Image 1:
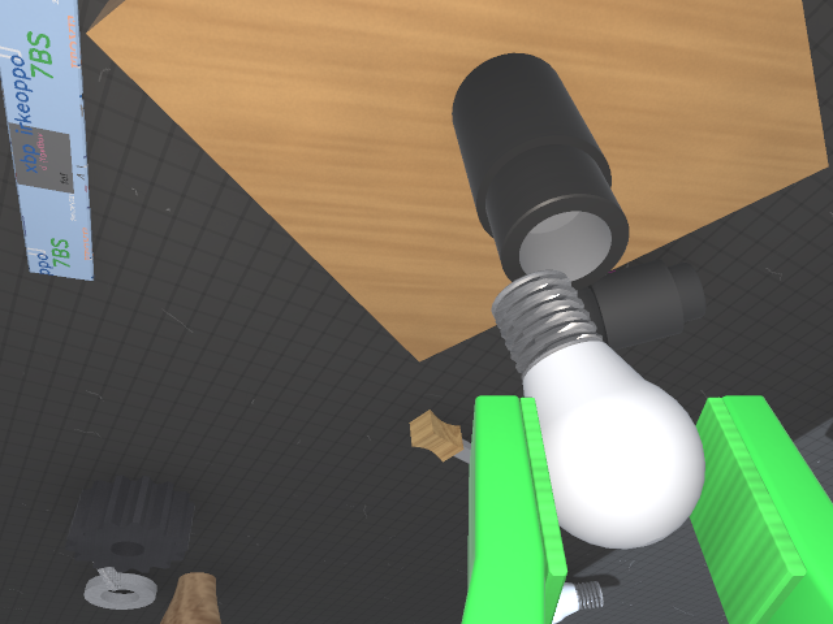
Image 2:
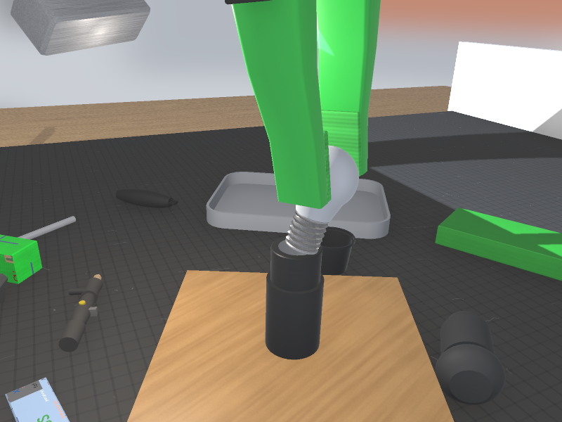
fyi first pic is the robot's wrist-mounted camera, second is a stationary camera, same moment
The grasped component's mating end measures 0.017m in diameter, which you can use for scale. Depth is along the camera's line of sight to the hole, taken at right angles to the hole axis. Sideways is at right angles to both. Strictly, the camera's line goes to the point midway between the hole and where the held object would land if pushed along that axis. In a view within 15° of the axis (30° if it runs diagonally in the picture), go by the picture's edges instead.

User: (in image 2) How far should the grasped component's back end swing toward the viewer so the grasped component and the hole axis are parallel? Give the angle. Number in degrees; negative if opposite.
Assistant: 5

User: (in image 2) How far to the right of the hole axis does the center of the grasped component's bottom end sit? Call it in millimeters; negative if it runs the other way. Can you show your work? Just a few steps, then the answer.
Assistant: Leading end at (301, 246), hole at (296, 246)
Gap along the axis ≈ 5.2 mm
Pushed straight in, it lands at (300, 256)
Its miss has a component of 4.4 px to the right
Scale that way ≈ 2.05 px/mm
Offset = 4.4 / 2.05 = 2.1 mm
Answer: 2.1

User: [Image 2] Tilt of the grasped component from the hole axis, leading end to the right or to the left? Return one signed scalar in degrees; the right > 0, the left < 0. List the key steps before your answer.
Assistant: Leading end at (301, 246)
30 mm back along its center line: (322, 188)
If it were straight, that would be at (304, 186)
The difference has a component of 18.7 px to the right
At about 2.22 px/mm, that's 18.7 / 2.22 = 8.4 mm
Its back end leans asin(8.4 / 30) = 16° that way, so its leading end points to the left
Answer: -16

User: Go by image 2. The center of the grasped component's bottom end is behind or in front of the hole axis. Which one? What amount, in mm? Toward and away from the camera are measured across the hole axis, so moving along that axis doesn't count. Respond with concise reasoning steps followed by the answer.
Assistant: Image 2: leading end at (301, 246), hole at (296, 246)
Image 1: leading end at (529, 295), hole at (565, 249)
Let g be the gap along the axis, d the offset away from image 2's camera, and s the offset to the right in image 2
s ≈ 2.2 mm
In image 2 it looks 0.1 mm out along the axis: 0.89 g + 0.46 d = 0.1
In image 1 it looks -9.7 mm across the axis (right is positive): 1.0 d + 0.07 s = -9.7
Solving: g = 5.2 mm, d = -9.9 mm
Answer: in front, 9.9 mm
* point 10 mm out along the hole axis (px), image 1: (579, 283)
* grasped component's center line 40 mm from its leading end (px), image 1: (625, 484)
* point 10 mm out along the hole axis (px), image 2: (297, 228)
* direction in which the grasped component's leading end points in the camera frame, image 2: [-0.31, 0.90, 0.31]
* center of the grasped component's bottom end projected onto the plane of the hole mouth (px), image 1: (523, 277)
